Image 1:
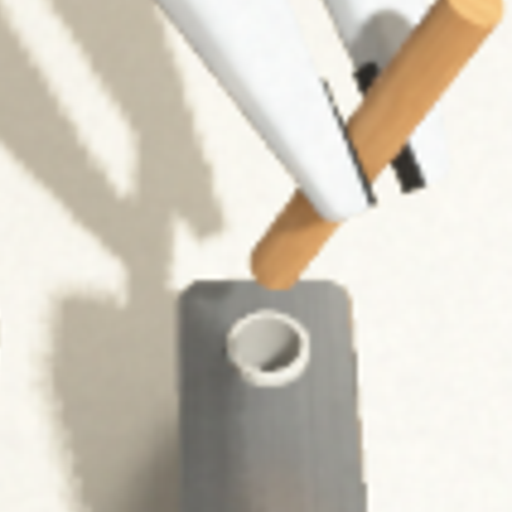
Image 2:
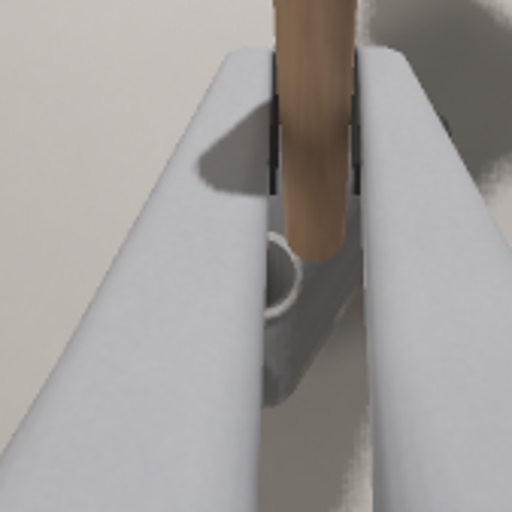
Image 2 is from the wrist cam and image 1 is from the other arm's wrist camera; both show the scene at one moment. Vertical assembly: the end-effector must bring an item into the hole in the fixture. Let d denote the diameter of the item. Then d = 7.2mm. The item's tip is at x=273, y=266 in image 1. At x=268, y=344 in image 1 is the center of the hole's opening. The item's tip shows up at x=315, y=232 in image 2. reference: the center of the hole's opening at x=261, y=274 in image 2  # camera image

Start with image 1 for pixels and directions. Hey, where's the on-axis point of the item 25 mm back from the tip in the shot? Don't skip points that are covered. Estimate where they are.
x=349, y=166
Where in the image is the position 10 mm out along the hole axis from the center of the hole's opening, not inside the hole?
x=270, y=302
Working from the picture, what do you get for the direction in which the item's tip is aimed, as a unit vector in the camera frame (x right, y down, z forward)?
[-0.40, 0.54, 0.74]
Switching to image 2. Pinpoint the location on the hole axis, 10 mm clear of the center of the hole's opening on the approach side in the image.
x=275, y=267
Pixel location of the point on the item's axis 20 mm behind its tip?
x=315, y=157
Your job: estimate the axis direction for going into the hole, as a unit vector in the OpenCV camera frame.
[-0.23, 0.33, 0.91]
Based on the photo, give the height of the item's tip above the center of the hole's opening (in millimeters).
23.1
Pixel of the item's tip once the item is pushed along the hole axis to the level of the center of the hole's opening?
x=277, y=252
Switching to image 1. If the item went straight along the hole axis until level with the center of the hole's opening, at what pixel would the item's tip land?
x=268, y=365
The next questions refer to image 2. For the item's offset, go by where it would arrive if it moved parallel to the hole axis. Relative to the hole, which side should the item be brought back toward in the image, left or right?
Left
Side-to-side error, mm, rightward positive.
2.2 mm
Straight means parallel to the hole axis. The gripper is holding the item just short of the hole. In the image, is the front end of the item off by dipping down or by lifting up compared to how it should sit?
down
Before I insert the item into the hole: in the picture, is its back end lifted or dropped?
Lifted
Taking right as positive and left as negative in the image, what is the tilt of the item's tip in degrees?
13°
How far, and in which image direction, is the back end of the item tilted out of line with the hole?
13° to the left
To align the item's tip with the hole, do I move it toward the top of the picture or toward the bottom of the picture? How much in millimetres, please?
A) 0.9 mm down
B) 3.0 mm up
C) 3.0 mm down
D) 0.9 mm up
C
